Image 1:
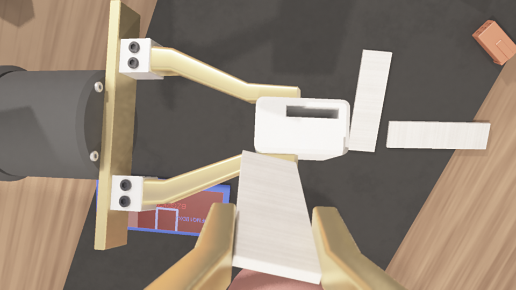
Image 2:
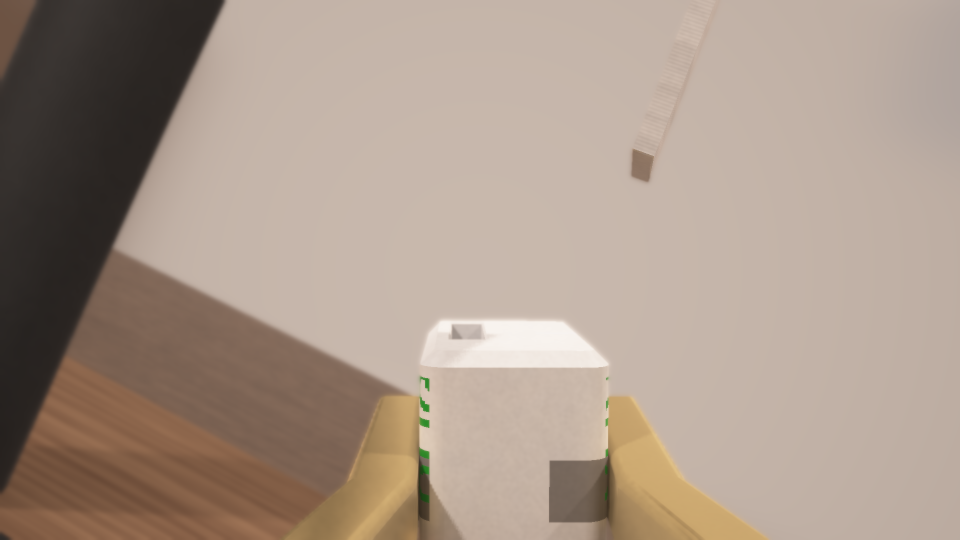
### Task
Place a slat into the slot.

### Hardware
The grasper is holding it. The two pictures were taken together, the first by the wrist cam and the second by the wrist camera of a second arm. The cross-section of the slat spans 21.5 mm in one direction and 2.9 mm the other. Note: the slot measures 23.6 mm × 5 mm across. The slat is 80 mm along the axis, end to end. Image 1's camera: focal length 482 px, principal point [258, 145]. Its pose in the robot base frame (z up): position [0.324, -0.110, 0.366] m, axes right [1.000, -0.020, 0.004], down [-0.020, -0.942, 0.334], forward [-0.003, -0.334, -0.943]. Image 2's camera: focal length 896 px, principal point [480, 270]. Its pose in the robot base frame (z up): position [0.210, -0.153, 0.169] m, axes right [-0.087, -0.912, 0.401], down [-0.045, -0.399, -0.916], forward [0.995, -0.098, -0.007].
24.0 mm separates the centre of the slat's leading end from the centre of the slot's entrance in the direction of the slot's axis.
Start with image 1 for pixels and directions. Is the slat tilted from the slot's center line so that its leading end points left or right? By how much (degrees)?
0.4 degrees left
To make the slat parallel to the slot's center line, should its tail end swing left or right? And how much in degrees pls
0.4 degrees left
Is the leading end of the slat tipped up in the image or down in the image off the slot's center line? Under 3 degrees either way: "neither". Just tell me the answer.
up
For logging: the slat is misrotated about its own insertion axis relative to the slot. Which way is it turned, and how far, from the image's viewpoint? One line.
clockwise 11.5 degrees
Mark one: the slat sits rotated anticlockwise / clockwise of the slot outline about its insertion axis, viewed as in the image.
clockwise
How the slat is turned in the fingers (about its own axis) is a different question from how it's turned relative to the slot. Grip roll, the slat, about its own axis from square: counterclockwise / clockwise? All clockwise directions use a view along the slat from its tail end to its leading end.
clockwise
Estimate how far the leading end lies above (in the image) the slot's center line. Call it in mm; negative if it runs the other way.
-22.0
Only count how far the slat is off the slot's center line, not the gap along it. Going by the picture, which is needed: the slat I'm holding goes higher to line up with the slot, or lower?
higher
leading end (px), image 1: [268, 159]
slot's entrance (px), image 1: [312, 112]
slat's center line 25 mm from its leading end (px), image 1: [270, 183]
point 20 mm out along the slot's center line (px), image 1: [318, 105]
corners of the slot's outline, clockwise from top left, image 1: [286, 105], [339, 107], [339, 118], [286, 116]
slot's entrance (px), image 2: [467, 330]
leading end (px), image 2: [640, 168]
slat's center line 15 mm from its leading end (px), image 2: [682, 63]
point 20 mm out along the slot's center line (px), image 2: [468, 201]
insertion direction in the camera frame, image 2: [-0.01, 1.00, 0.05]
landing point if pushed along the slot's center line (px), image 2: [638, 346]
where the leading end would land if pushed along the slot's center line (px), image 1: [267, 161]
